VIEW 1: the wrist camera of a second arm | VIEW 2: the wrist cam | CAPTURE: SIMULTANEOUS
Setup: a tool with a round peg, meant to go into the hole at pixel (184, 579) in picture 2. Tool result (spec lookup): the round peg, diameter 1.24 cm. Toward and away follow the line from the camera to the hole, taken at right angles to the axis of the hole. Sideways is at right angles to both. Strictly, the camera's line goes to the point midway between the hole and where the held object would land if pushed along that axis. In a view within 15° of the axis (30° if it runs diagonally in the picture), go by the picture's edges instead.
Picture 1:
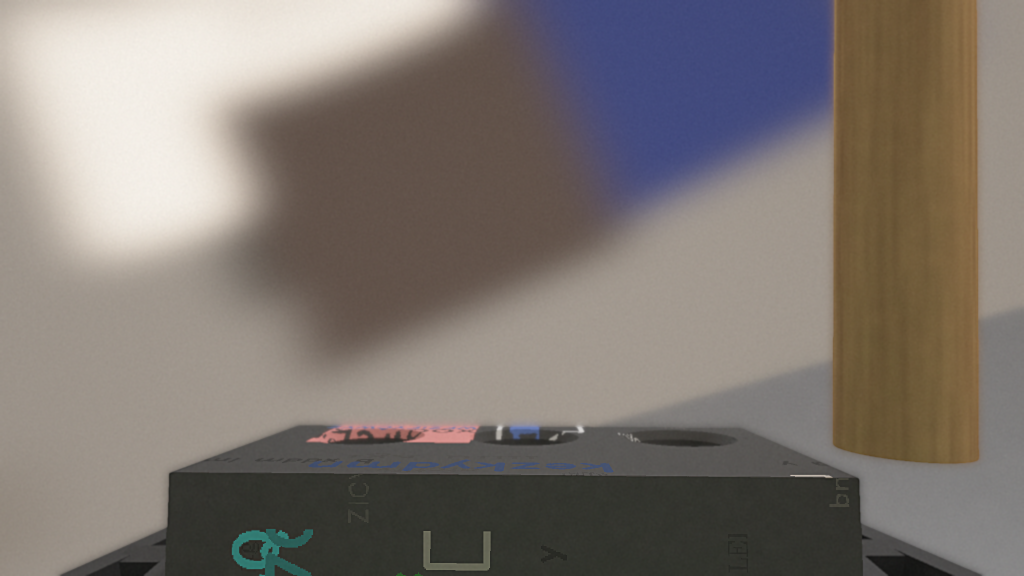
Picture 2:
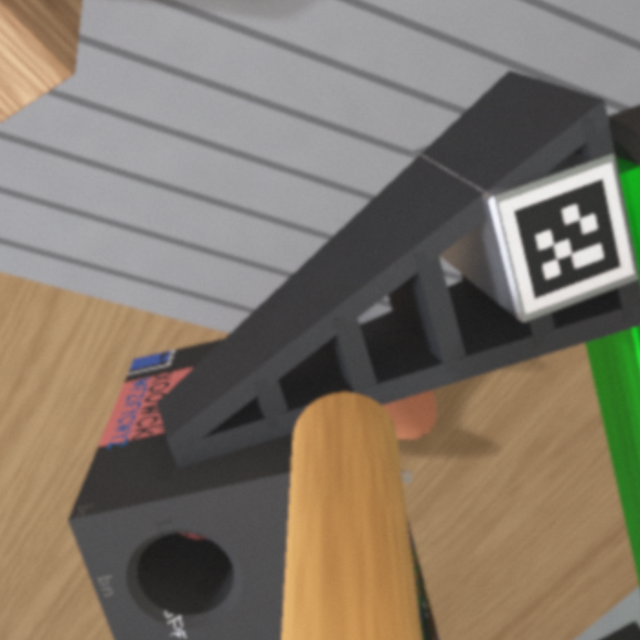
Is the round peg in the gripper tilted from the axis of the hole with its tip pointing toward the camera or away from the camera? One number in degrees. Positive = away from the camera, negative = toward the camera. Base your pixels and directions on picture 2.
2
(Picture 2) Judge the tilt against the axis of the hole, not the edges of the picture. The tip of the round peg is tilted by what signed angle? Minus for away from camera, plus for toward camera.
-2°
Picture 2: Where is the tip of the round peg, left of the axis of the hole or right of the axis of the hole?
right
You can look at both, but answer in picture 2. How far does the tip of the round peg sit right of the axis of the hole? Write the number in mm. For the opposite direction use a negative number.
17
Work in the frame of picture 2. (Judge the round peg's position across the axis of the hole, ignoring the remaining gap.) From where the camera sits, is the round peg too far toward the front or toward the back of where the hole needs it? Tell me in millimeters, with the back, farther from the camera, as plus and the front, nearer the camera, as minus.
-24 mm
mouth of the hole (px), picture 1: (679, 437)
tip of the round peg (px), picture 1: (902, 450)
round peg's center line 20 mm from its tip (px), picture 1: (902, 246)
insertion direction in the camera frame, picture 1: [0.00, 1.00, -0.06]
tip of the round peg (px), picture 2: (345, 440)
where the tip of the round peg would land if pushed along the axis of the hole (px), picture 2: (345, 429)
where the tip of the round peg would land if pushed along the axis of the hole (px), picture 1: (903, 477)
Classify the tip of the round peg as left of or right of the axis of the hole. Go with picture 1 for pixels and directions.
right
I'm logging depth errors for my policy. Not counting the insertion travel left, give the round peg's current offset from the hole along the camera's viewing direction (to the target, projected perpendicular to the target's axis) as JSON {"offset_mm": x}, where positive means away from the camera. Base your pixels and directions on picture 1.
{"offset_mm": -18}
